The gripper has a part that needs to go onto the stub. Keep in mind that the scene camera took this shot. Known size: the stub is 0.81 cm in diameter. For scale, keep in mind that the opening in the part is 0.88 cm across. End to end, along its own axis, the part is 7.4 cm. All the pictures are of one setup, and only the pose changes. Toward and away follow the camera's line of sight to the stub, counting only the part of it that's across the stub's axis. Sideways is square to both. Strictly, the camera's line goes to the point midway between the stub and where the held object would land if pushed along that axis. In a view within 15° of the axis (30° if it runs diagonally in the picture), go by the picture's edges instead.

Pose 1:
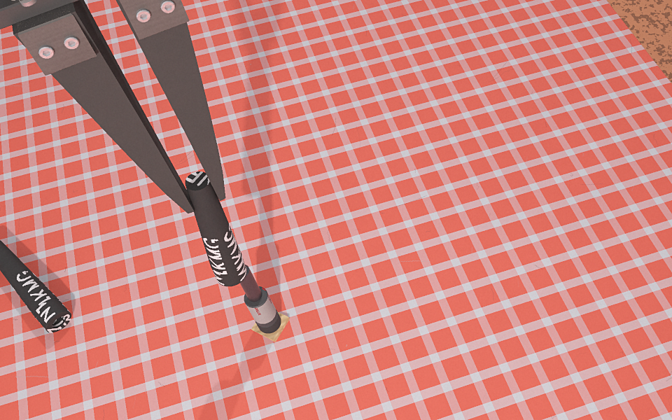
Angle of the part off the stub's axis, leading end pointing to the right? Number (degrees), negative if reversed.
-5
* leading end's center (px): [231, 273]
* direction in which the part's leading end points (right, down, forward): [0.07, 0.61, 0.79]

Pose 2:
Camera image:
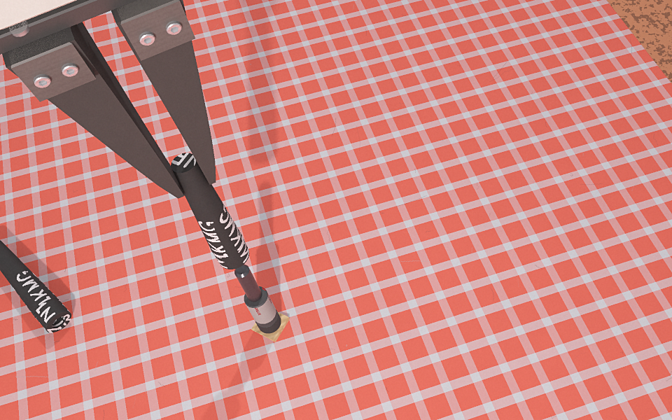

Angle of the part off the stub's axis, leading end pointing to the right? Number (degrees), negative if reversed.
0
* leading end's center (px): [233, 255]
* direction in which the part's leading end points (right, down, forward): [0.16, 0.58, 0.80]

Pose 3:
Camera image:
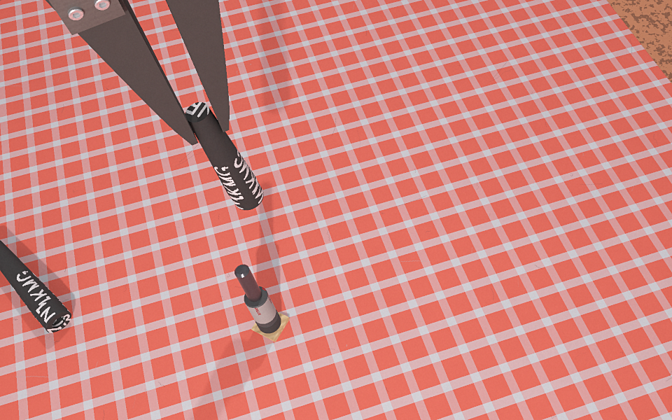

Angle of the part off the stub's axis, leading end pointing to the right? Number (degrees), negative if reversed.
+5
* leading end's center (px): [248, 196]
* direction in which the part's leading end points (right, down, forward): [0.19, 0.47, 0.86]

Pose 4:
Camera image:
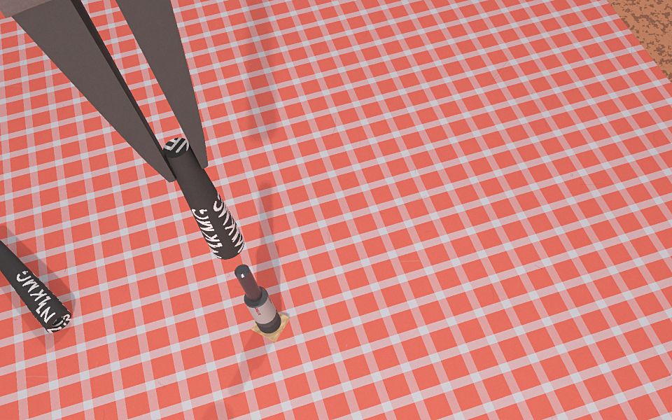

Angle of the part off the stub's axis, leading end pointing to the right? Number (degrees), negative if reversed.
0
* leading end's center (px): [228, 245]
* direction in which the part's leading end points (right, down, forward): [0.16, 0.58, 0.80]

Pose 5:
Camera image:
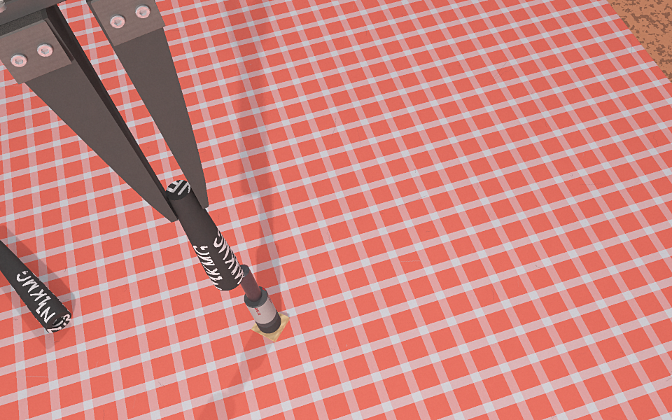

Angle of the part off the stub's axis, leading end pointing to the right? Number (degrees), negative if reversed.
0
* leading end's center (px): [228, 277]
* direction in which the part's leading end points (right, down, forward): [0.16, 0.58, 0.80]

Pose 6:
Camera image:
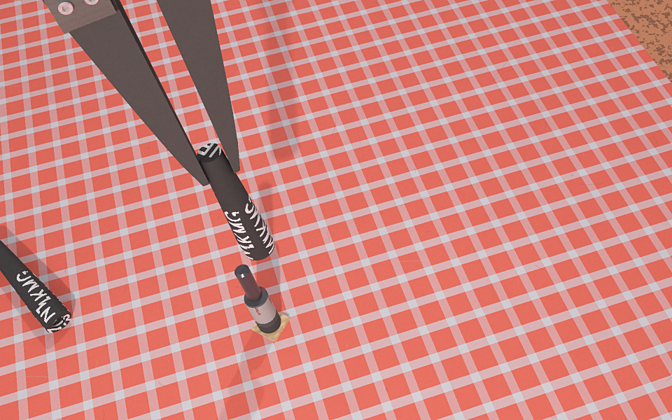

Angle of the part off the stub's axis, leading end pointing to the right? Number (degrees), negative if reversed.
+2
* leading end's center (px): [259, 247]
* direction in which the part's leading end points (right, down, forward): [0.20, 0.58, 0.79]

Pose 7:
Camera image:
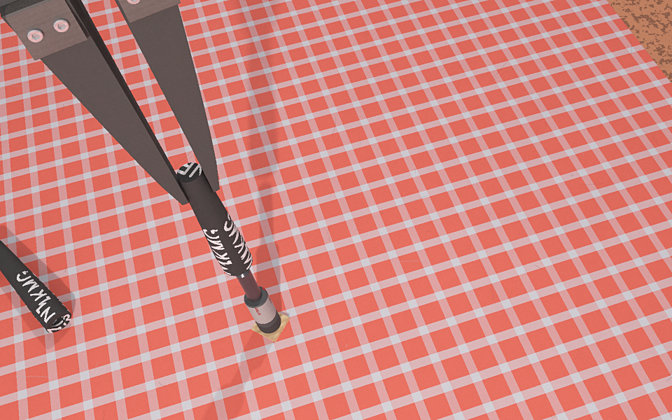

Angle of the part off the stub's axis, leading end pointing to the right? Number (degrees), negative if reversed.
0
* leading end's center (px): [237, 262]
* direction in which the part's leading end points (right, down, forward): [0.16, 0.58, 0.80]

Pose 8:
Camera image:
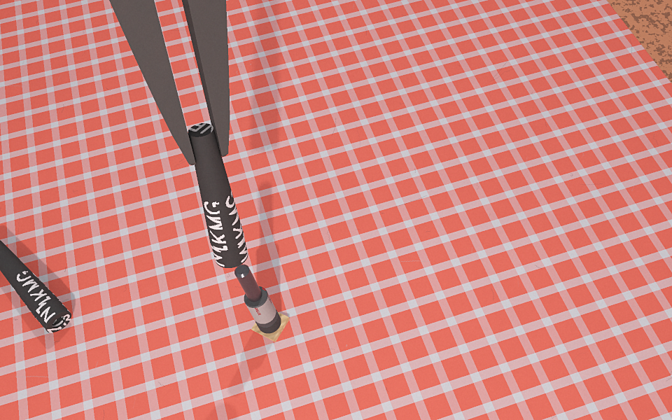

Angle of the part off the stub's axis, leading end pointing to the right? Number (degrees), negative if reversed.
-11
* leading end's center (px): [231, 257]
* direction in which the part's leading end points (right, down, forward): [0.08, 0.77, 0.63]
